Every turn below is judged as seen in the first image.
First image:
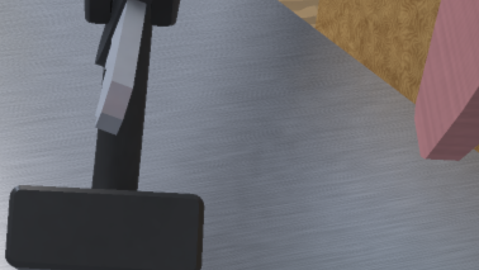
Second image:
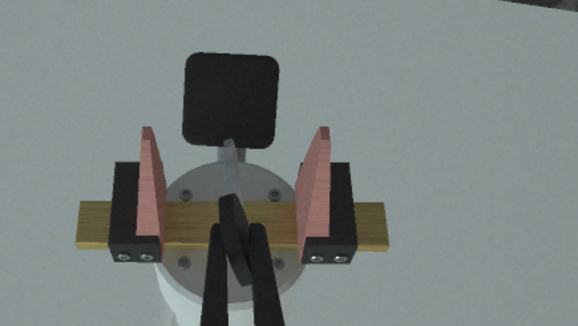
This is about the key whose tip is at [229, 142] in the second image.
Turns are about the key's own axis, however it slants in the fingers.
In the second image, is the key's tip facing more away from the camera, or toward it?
Away

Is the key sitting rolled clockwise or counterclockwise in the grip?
Clockwise

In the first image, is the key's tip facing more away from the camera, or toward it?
Toward
